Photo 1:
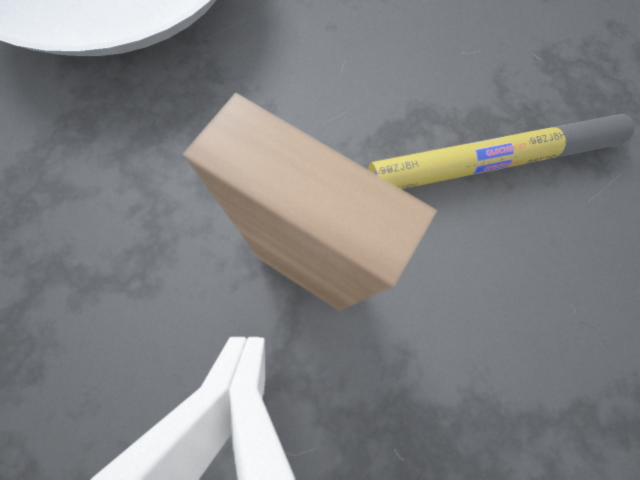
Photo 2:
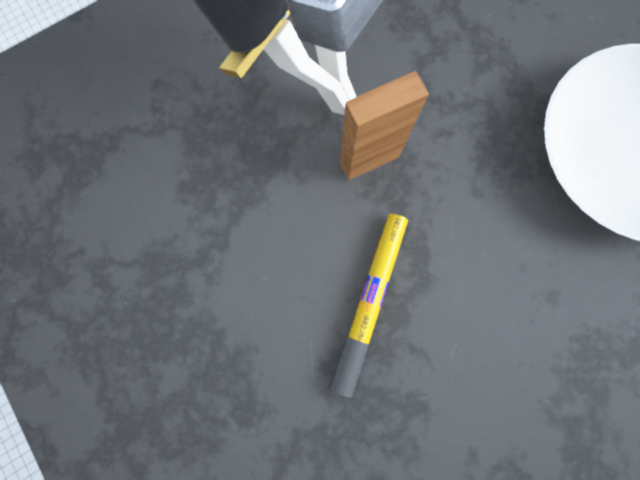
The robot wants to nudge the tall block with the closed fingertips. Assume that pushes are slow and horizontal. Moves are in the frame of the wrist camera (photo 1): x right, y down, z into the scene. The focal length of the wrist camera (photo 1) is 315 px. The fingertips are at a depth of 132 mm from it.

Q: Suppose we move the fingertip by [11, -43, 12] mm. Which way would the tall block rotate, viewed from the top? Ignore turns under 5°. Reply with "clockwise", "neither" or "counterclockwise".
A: clockwise

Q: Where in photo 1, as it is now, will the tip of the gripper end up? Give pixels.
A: [278, 254]

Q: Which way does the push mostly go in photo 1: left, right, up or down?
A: up

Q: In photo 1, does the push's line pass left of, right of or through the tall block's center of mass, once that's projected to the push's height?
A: Left of it
